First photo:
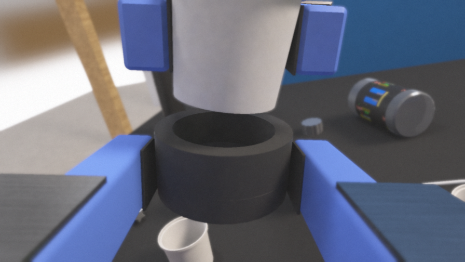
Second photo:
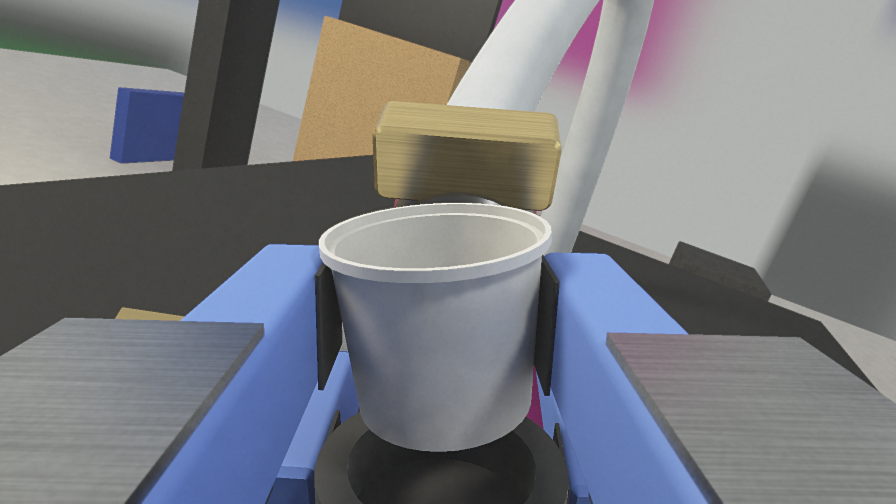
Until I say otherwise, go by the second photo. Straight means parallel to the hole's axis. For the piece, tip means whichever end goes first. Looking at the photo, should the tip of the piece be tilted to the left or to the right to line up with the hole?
To the left.
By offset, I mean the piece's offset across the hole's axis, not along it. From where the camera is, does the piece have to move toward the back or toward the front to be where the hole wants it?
front
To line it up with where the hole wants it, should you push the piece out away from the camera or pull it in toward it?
Pull in
